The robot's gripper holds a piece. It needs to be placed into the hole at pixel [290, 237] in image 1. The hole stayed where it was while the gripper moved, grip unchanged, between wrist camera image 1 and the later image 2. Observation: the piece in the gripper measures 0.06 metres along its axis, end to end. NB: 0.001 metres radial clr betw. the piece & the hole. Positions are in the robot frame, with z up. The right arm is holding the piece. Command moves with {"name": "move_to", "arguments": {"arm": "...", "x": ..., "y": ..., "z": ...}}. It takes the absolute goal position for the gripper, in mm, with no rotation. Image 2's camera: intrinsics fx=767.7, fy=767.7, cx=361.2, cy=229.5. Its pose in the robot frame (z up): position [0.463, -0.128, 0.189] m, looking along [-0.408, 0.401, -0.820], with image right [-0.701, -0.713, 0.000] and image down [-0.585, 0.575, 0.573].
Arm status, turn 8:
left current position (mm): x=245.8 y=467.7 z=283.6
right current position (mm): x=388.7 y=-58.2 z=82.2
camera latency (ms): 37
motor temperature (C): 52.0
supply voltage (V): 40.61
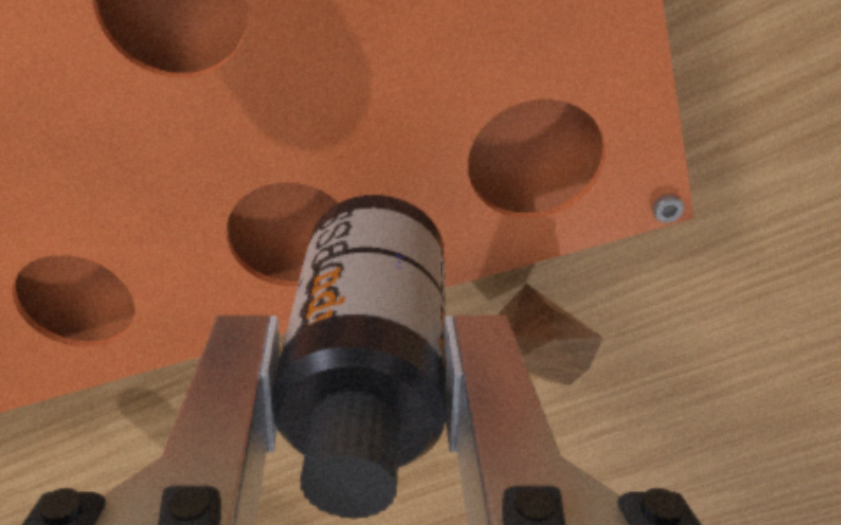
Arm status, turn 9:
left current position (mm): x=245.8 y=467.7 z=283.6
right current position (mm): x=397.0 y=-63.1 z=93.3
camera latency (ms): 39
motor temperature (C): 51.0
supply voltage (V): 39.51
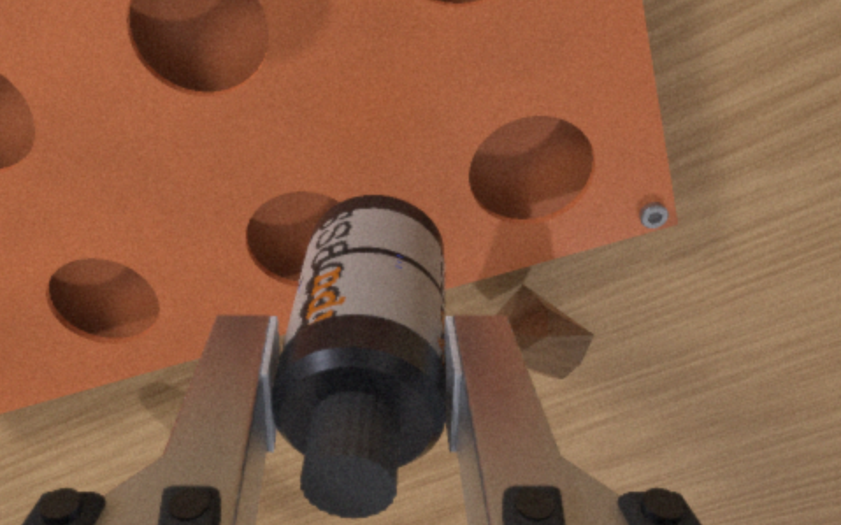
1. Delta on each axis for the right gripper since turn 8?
x=8.3 y=-4.9 z=11.1
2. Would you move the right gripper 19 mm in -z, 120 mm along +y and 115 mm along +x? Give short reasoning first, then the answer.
Now at x=397.0 y=-63.1 z=93.3
Move by x=115.0 y=120.0 z=-19.0
x: 397.0 + 115.0 = 512.0
y: -63.1 + 120.0 = 56.9
z: 93.3 - 19.0 = 74.3
So: {"name": "move_to", "arguments": {"arm": "right", "x": 512.0, "y": 56.9, "z": 74.3}}
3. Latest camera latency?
39 ms
